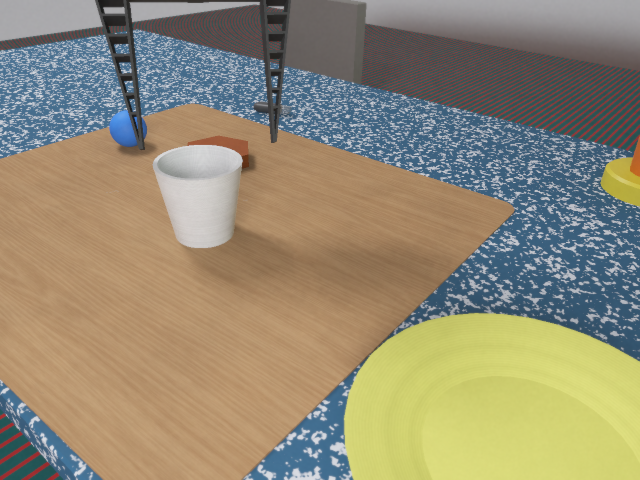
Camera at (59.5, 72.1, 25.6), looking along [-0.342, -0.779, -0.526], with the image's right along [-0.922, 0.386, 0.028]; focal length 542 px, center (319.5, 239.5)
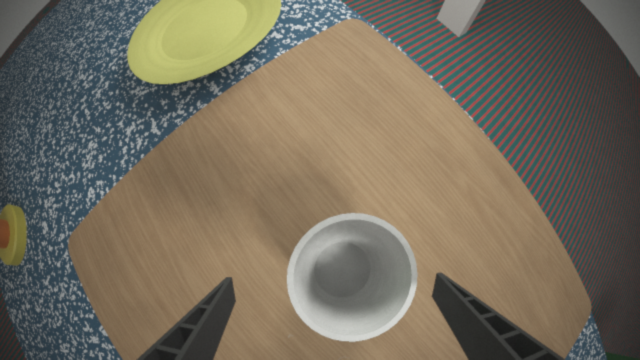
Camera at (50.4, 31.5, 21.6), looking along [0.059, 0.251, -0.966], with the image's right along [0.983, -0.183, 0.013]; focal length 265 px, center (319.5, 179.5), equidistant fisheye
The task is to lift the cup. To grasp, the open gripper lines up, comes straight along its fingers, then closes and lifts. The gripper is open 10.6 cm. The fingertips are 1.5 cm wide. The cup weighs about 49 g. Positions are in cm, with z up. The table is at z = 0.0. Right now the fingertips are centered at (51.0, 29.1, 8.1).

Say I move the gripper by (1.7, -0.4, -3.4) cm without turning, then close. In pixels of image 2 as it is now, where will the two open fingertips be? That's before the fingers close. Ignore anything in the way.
(276, 285) and (436, 278)

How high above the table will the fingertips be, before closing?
4.7 cm

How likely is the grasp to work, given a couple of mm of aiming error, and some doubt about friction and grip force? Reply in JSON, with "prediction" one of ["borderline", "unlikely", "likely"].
{"prediction": "likely"}
